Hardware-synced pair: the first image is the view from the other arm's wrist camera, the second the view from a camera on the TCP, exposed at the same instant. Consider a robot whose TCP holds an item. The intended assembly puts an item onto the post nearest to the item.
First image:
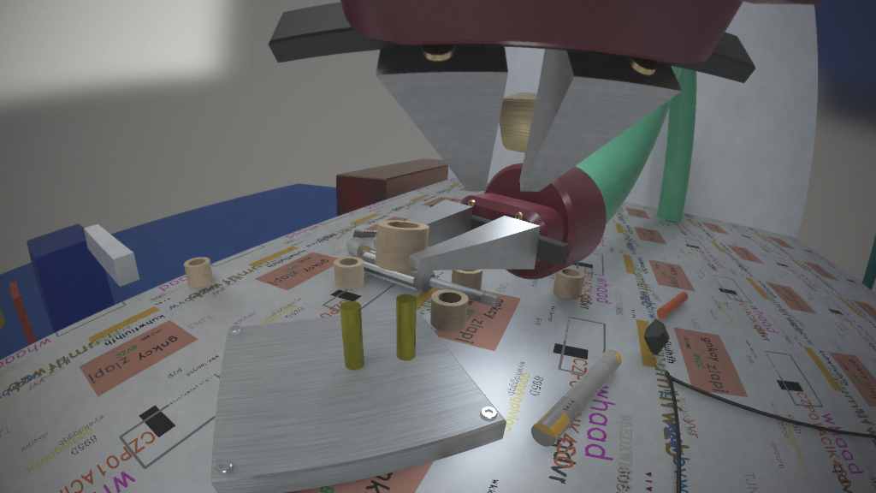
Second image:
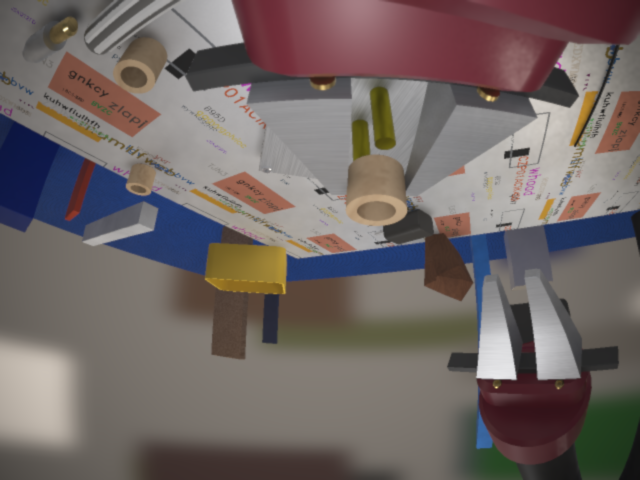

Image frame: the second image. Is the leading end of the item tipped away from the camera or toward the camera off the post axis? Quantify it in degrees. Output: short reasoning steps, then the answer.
Leading end at (375, 172)
10 mm back along its center line: (376, 193)
If it were straight, that would be at (377, 194)
The difference has a component of 1.3 px toward the camera
At about 1.2 px/mm, that's 1.3 / 1.2 = 1.1 mm
Its back end leans asin(1.1 / 10) = 6° that way, so its leading end points away from the camera
Answer: Away, 6 deg
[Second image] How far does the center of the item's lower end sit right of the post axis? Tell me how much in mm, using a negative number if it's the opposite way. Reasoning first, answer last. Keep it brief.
Leading end at (375, 172), post at (385, 143)
Gap along the axis ≈ 14.8 mm
Pushed straight on, it lands at (373, 143)
Its miss has a component of 11.9 px left
Scale that way ≈ 2.35 px/mm
Offset = 11.9 / 2.35 = 5.1 mm
Answer: -5.1
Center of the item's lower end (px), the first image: (400, 264)
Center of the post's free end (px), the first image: (406, 298)
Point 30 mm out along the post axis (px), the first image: (407, 234)
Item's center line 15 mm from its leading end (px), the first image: (402, 231)
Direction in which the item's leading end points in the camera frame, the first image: [-0.09, 0.97, 0.22]
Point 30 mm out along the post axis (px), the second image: (391, 207)
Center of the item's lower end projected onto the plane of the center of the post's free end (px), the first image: (400, 294)
